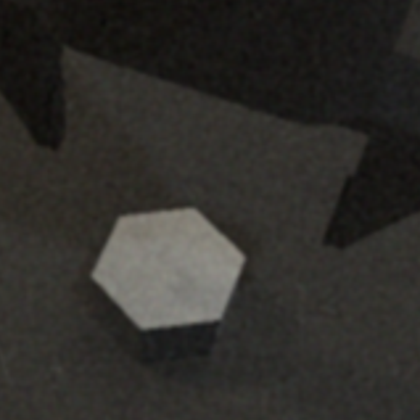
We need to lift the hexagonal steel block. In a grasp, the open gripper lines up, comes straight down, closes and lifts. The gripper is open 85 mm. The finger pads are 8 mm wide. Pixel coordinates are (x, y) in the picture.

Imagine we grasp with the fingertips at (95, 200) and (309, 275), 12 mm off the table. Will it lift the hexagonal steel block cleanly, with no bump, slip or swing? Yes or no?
No
